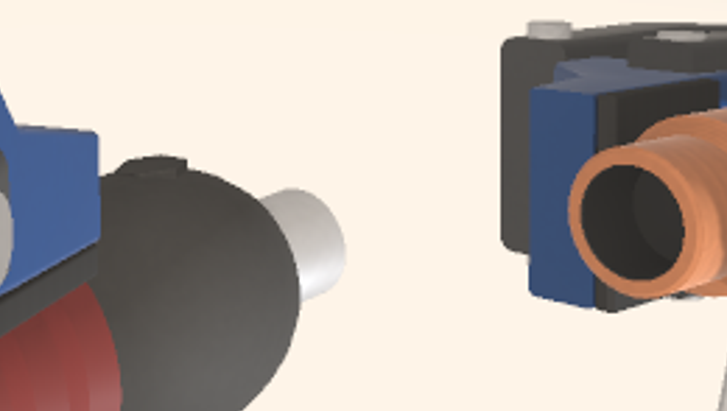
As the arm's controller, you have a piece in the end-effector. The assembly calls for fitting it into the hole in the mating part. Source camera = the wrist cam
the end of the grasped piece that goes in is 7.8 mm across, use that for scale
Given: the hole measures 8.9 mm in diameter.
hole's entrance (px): (630,222)
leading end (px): (306,239)
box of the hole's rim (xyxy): [581, 165, 682, 279]
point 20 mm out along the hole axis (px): (469,262)
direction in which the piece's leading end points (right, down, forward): [0.77, -0.16, 0.62]
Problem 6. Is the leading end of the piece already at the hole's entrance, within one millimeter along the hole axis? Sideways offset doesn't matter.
no
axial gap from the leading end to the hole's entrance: 26 mm
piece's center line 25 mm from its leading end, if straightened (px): (26,298)
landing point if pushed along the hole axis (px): (528,192)
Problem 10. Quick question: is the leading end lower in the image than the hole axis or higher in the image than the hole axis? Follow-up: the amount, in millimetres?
higher, 4 mm
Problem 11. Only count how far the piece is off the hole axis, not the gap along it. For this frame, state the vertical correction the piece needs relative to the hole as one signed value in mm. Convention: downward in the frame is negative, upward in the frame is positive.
-4 mm
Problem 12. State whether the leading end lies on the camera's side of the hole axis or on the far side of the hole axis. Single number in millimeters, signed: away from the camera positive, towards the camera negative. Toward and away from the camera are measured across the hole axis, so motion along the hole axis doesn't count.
9
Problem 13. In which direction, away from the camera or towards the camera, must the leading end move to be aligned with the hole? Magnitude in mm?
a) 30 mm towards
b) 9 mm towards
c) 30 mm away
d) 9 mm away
b
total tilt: 8°
